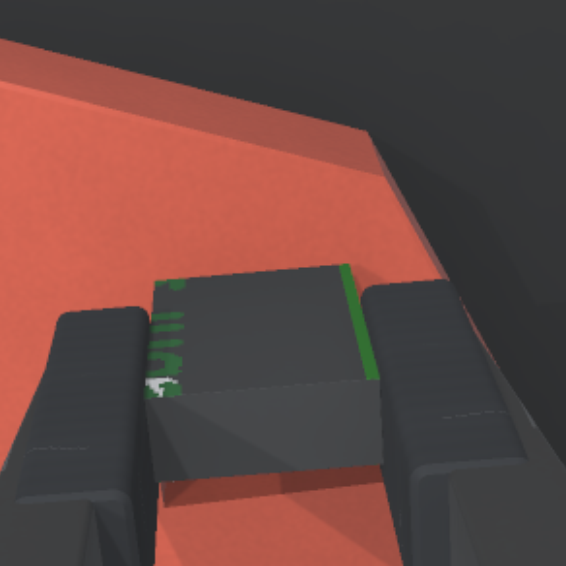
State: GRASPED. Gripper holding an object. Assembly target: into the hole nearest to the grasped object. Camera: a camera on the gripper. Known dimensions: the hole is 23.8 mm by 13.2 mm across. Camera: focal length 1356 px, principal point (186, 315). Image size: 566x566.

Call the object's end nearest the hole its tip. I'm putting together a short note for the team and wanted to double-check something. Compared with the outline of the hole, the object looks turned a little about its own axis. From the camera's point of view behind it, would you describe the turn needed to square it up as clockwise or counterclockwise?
Counterclockwise

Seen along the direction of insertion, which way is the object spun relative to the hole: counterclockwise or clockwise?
It's spun clockwise.
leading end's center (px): (254, 309)
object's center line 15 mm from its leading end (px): (260, 380)
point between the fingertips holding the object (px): (259, 361)
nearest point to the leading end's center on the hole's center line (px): (273, 444)
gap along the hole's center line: 1 mm

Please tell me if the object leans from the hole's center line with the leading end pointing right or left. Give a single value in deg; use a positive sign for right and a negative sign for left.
0
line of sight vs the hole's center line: 29°
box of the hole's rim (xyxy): [144, 363, 397, 507]
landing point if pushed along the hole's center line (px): (254, 303)
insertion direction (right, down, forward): [0.01, -0.40, 0.91]
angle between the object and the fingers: 0°
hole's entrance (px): (272, 437)

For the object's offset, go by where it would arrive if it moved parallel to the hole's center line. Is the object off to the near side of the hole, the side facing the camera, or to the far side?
near

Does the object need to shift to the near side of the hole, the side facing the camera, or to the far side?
far
